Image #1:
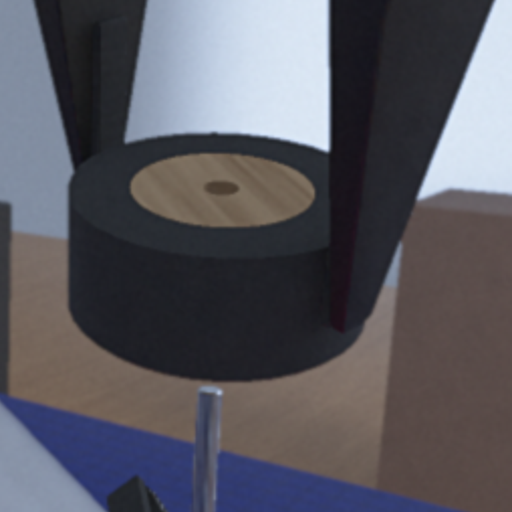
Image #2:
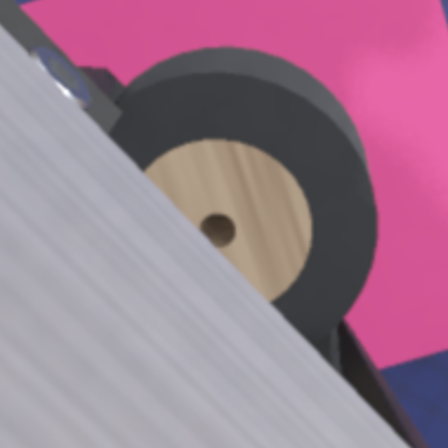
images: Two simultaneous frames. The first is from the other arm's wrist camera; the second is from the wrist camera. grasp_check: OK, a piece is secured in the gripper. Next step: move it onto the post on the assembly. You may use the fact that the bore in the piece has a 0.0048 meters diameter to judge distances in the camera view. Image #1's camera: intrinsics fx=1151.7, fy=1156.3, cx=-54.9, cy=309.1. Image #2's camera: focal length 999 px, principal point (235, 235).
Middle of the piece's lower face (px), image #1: (212, 305)
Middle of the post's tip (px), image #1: (210, 389)
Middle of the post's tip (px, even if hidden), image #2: (230, 201)
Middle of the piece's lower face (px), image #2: (227, 186)
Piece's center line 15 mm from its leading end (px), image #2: (219, 222)
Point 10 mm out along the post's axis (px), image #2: (227, 205)
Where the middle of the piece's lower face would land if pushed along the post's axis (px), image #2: (230, 182)
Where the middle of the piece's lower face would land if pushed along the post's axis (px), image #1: (207, 383)

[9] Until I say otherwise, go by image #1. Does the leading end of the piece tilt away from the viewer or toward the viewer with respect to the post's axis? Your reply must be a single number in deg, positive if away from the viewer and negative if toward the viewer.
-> 15

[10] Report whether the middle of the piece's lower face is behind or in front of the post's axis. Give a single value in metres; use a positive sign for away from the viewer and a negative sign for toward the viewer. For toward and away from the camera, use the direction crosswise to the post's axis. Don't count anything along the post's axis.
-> 0.0028

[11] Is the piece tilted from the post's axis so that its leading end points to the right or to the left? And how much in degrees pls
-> 0 degrees

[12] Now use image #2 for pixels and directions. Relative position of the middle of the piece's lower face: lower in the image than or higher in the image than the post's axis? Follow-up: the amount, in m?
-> Higher, 0.0028 m
